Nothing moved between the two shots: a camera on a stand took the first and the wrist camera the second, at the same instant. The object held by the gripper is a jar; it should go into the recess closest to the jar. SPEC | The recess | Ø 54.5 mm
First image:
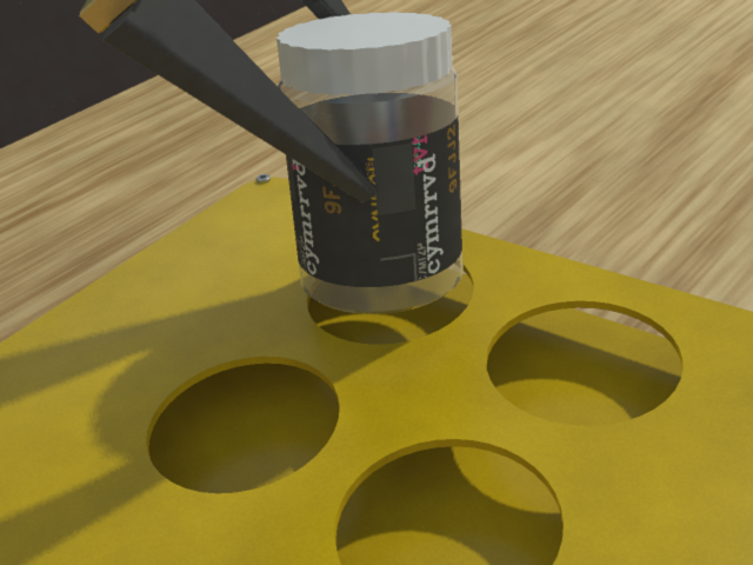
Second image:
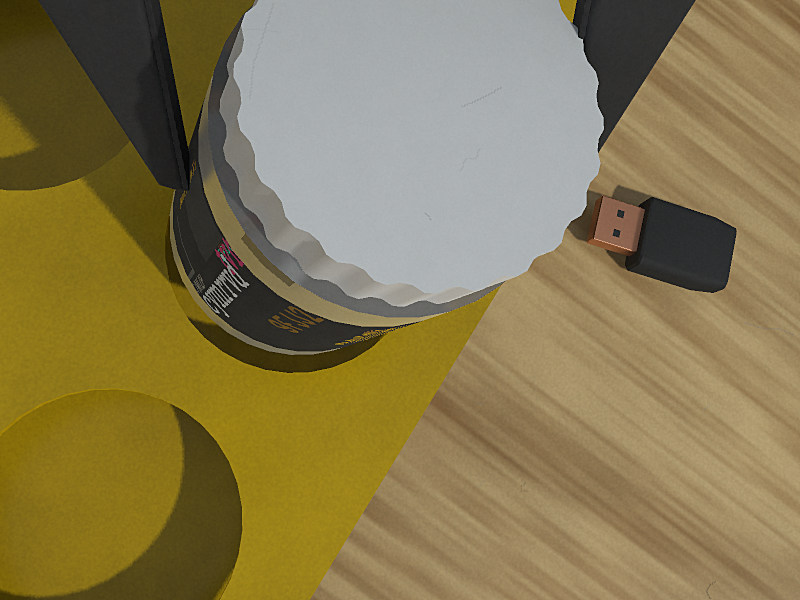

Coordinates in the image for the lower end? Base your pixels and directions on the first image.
[381, 278]
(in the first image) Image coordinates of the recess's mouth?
[389, 291]
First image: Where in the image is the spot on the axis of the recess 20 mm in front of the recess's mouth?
[382, 239]
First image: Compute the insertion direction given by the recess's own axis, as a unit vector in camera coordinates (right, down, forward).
[0.12, 0.81, 0.57]
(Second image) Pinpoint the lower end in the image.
[296, 231]
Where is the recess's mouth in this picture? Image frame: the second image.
[295, 246]
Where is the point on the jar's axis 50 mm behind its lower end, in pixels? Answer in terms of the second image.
[365, 163]
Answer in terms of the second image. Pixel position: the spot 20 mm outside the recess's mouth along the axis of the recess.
[301, 221]
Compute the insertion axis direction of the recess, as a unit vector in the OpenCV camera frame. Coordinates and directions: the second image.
[-0.18, 0.18, 0.97]
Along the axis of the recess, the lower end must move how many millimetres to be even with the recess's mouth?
5.3 mm
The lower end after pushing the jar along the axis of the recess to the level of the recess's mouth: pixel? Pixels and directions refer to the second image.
[295, 238]
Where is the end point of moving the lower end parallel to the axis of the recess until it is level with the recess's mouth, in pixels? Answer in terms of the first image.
[383, 291]
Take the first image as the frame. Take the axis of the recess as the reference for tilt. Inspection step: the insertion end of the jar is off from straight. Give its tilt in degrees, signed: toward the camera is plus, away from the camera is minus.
8.3°
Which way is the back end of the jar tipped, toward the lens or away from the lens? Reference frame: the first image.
Away from the lens
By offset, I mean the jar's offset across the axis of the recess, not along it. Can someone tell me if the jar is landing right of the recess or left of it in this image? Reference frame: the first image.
It's landing left of it.
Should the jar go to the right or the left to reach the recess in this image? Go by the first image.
The right
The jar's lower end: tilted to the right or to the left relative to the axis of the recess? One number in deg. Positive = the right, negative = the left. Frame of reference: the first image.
-3.5
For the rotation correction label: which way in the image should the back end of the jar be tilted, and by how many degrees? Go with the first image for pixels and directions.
Left, 3.5°
